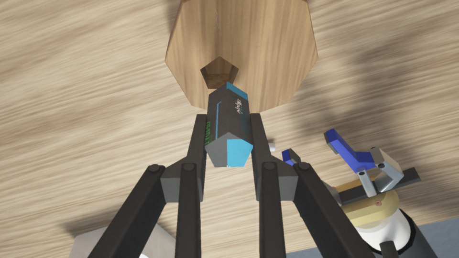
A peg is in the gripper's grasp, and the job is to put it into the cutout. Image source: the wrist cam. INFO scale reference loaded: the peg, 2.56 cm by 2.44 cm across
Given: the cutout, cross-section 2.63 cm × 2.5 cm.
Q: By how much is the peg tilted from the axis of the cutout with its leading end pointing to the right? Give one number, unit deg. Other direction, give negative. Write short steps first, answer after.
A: Leading end at [228, 99]
50 mm back along its center line: [228, 149]
If it were straight, that would be at [234, 153]
The difference has a component of 5.5 px to the left
At about 1.87 px/mm, that's 5.5 / 1.87 = 2.9 mm
Its rear end leans asin(2.9 / 50) = 3° that way, so its leading end points to the right
=> +3
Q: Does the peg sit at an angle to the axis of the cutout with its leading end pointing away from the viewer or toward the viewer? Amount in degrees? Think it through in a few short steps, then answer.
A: If it were straight, the peg would be seen about 35° from end-on
It's seen about 31° from end-on
Its rear end leans 35 - 31 = 4° toward the viewer, so its leading end points away from the viewer
=> 4° away
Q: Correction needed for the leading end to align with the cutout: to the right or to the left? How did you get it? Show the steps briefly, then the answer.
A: Leading end at [228, 99], cutout at [219, 74]
Gap along the axis ≈ 13.8 mm
Pushed straight in, it lands at [226, 88]
Its miss has a component of 5.6 px to the right
Scale that way ≈ 1.44 px/mm
Offset = 5.6 / 1.44 = 3.9 mm
=> Left
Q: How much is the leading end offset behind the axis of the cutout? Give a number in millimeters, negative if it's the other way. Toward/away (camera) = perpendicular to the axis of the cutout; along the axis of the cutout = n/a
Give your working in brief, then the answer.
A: Leading end at [228, 99], cutout at [219, 74]
Gap along the axis ≈ 13.8 mm
Pushed straight in, it lands at [226, 88]
Its miss has a component of 14.3 px away from the viewer
Scale that way ≈ 1.24 px/mm
Offset = 14.3 / 1.24 = 11.5 mm
=> +11.5
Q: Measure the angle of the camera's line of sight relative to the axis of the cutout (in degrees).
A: 30
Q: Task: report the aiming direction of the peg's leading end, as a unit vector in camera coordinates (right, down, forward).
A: [-0.01, -0.61, 0.79]
